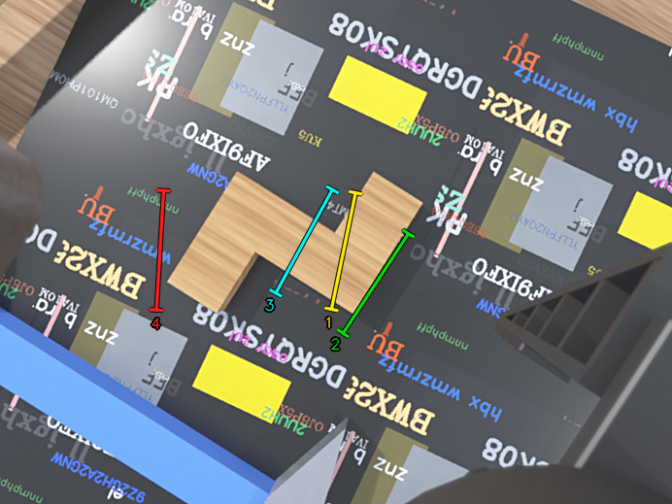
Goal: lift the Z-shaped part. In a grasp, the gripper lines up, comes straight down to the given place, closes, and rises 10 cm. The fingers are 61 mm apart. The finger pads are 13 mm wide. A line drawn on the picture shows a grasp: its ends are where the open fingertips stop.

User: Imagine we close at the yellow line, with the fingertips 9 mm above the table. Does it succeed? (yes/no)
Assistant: no
